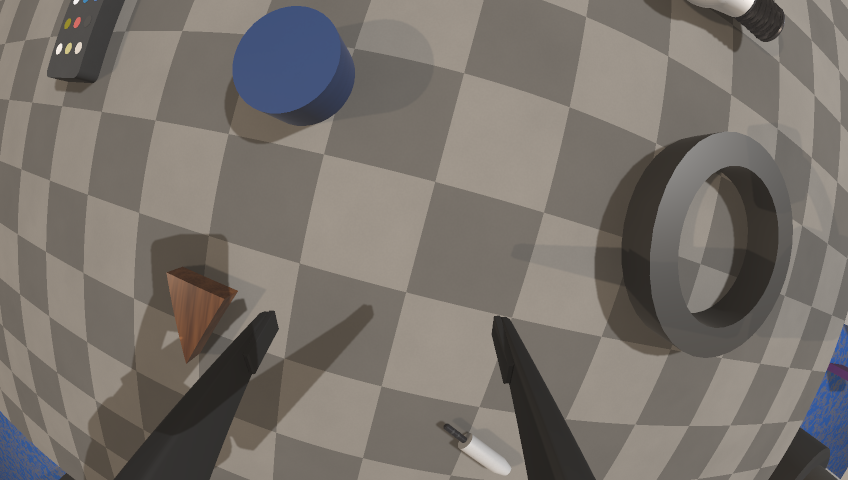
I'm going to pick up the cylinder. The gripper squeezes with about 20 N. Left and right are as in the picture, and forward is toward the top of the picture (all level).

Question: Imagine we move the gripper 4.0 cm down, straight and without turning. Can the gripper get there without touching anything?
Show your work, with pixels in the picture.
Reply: Path of the gripper's tip: (381, 324) to (394, 283)
Height above the table: 6.6 cm to 2.5 cm
Nothing is in the way.
Answer: Yes
